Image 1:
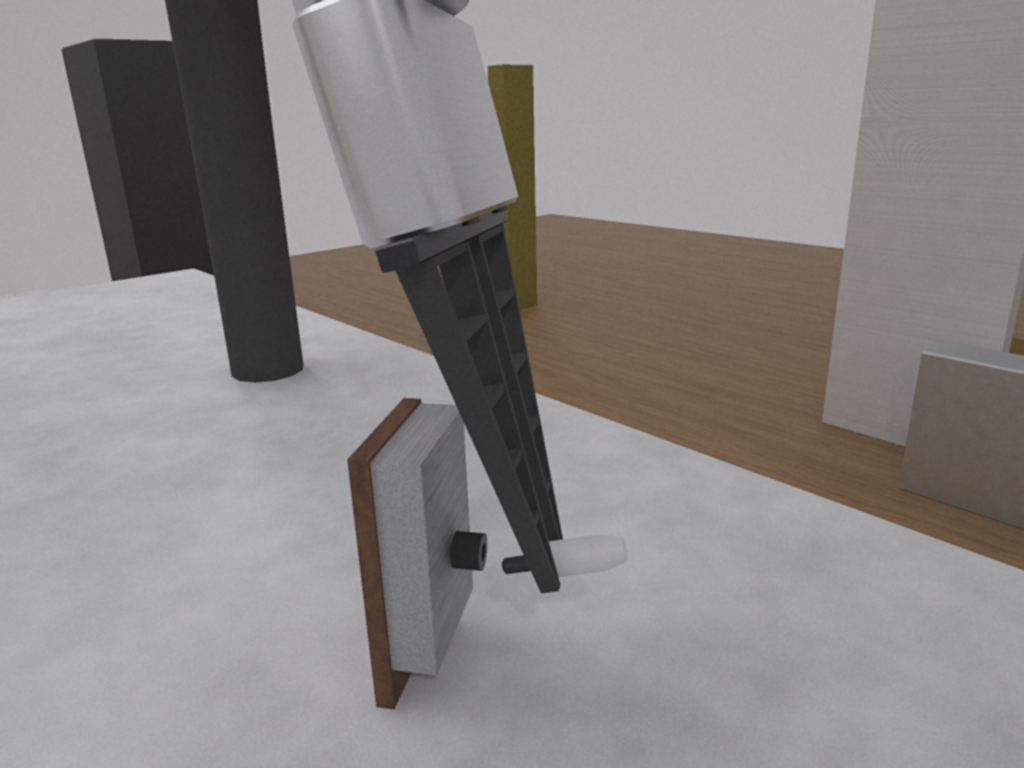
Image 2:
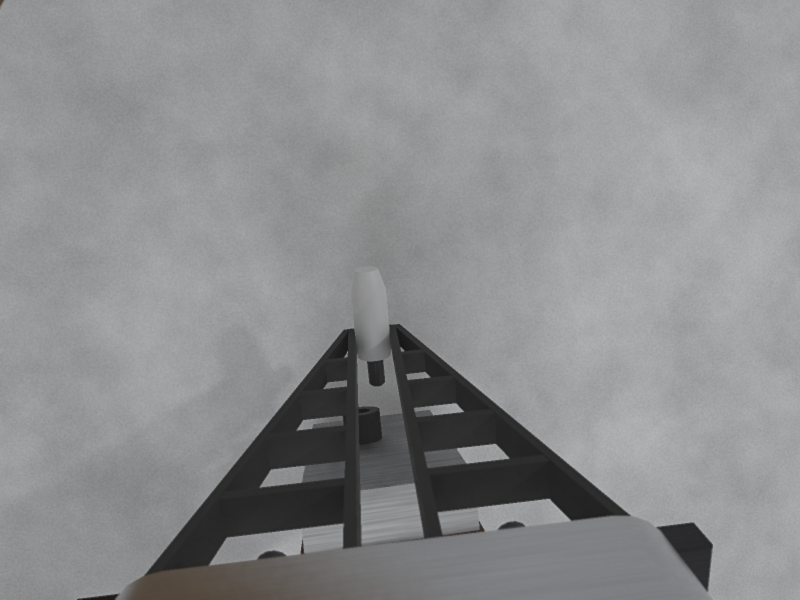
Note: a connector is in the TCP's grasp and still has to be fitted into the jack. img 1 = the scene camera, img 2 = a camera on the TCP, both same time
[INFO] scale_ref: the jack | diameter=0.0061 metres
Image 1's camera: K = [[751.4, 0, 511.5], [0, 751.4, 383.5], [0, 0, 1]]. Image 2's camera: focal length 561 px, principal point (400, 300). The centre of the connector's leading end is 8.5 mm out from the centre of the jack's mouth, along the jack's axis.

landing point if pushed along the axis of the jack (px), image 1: (478, 564)
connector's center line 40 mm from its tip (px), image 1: (623, 549)
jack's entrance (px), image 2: (360, 411)
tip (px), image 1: (503, 566)
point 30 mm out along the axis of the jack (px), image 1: (571, 560)
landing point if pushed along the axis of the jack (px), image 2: (379, 408)

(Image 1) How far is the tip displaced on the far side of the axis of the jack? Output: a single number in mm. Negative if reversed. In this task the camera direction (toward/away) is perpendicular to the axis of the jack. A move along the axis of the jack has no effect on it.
-5.1

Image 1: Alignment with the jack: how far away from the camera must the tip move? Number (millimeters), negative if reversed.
5.1

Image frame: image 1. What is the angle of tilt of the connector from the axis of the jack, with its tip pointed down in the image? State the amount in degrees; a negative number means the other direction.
12

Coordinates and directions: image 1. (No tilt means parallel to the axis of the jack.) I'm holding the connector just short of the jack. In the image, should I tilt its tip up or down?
Up

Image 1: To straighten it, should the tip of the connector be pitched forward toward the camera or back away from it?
The tip should be pitched forward toward the camera.

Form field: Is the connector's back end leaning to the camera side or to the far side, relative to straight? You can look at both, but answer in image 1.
The back end leans 8° to the camera side.
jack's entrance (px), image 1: (483, 552)
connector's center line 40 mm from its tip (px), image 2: (366, 270)
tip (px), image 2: (377, 384)
